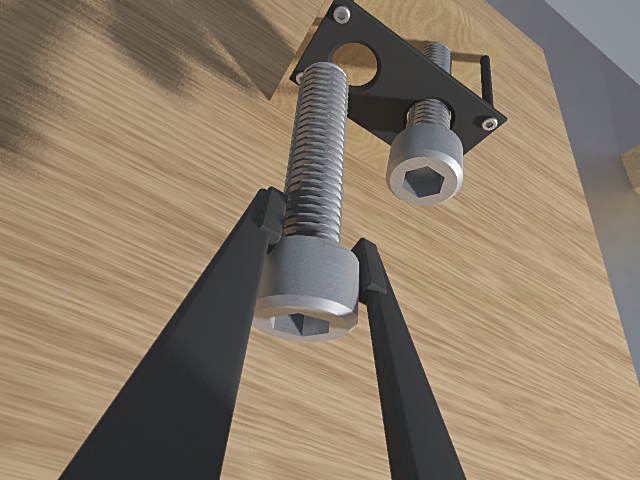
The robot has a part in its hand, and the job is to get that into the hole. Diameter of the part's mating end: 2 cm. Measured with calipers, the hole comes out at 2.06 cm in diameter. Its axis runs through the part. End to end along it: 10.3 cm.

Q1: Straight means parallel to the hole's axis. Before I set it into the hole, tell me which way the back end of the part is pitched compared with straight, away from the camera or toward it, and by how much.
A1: Away from the camera by 3°
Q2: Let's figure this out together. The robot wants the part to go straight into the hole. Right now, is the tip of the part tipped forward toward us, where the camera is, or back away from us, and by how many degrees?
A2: Forward toward us, 3 degrees.
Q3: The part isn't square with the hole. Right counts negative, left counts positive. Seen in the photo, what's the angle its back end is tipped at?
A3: -10°
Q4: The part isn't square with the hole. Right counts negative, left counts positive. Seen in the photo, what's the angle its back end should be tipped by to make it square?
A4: 10°
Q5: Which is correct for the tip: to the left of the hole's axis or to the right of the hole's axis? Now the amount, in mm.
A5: 9.6 mm left
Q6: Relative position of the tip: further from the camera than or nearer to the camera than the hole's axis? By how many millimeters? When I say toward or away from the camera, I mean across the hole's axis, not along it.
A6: 2.0 mm nearer
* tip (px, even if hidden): (324, 82)
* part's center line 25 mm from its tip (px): (320, 124)
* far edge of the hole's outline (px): (346, 86)
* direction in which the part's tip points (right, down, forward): [0.07, -0.84, 0.53]
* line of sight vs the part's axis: 36°
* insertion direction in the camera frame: [0.22, -0.77, 0.60]
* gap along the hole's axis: 22.9 mm
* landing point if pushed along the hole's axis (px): (335, 55)
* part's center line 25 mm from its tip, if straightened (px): (310, 118)
